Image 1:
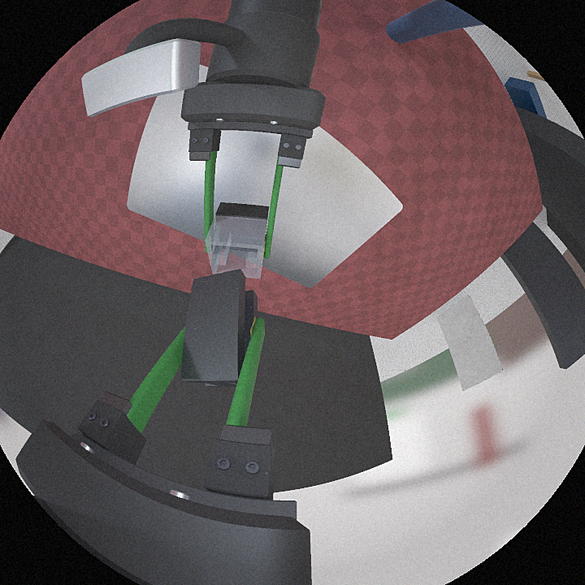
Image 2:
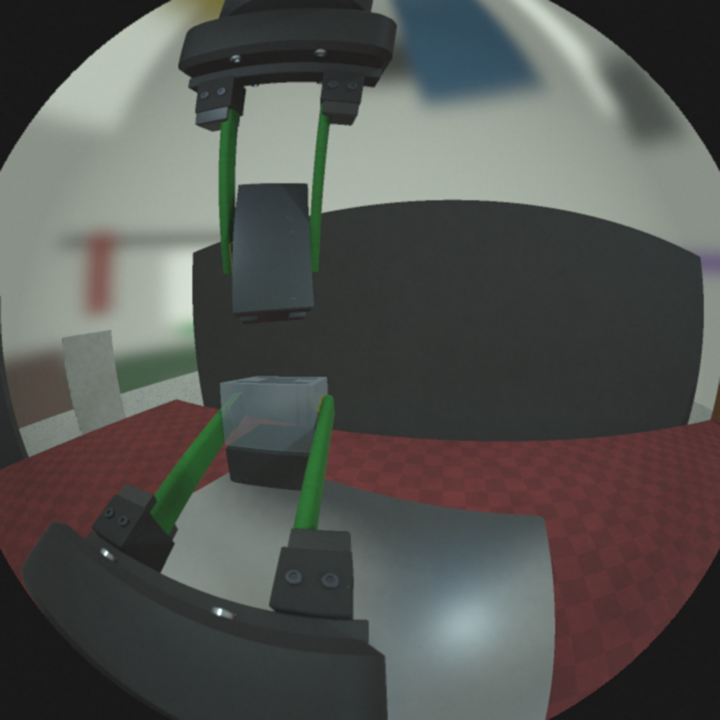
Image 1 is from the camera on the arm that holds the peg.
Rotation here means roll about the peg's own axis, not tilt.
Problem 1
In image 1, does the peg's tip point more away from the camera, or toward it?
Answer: Away
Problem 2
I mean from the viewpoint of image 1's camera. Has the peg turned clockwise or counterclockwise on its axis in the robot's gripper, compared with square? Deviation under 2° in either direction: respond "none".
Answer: Counterclockwise
